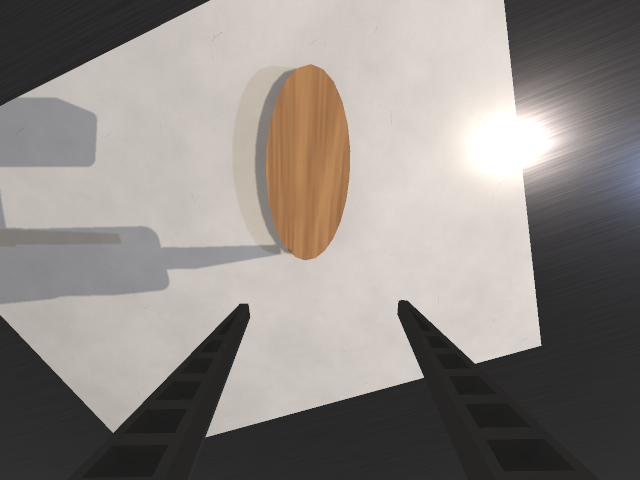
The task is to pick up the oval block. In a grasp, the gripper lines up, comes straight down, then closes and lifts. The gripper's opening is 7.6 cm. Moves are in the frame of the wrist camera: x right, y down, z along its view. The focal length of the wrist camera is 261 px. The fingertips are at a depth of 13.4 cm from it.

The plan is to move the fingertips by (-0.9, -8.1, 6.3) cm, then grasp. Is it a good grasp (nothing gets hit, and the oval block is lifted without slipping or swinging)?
Yes.

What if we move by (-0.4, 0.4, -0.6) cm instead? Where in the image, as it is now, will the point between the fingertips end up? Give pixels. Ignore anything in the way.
(316, 320)

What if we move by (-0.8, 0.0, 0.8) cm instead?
(308, 304)

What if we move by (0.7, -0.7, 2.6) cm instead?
(334, 286)

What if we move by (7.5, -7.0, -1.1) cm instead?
(483, 166)

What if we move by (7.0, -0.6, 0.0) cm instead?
(460, 297)

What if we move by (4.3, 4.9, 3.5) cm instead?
(388, 371)

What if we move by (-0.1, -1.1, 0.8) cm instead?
(321, 284)
